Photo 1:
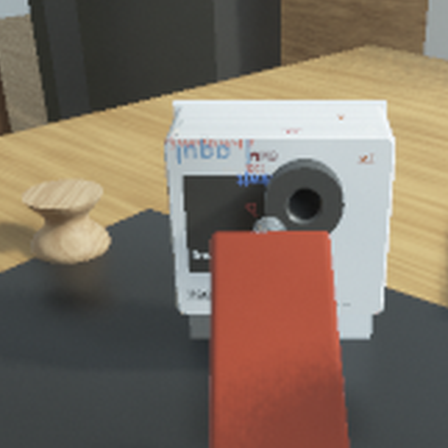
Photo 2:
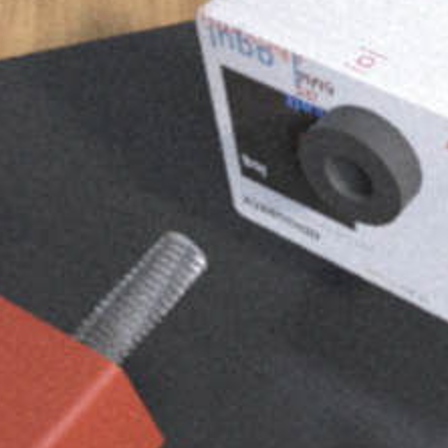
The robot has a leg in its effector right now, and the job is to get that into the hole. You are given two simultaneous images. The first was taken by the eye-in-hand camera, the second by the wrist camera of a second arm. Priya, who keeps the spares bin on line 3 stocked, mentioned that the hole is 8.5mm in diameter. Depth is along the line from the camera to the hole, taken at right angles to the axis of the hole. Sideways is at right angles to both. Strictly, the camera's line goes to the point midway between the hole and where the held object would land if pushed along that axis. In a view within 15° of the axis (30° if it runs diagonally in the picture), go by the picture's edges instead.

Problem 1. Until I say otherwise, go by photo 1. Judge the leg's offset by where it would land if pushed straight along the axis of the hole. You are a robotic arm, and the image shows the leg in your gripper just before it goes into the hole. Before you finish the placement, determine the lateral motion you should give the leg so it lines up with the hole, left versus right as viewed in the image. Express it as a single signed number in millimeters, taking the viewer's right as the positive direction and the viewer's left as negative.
+9 mm

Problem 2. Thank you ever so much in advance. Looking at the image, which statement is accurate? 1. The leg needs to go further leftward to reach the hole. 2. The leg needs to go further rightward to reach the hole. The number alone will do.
2

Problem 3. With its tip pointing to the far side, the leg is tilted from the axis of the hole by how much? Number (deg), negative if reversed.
-2.4

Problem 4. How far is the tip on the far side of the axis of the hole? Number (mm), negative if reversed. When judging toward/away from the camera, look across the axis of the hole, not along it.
-6

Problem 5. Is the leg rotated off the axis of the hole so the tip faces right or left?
Left

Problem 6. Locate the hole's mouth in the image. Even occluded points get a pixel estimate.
(304, 206)

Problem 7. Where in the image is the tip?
(269, 232)

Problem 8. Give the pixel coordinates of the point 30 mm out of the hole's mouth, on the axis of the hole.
(307, 256)

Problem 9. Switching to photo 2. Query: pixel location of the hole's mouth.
(349, 179)

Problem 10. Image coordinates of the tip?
(186, 250)

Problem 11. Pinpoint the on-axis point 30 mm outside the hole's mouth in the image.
(237, 299)

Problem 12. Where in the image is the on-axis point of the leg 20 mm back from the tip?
(93, 352)

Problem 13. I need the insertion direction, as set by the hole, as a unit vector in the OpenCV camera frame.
[0.53, -0.67, 0.51]

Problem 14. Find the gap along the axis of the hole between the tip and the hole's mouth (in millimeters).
30 mm

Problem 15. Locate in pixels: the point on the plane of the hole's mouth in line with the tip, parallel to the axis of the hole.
(304, 133)

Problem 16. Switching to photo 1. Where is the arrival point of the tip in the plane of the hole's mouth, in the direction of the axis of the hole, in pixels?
(270, 184)
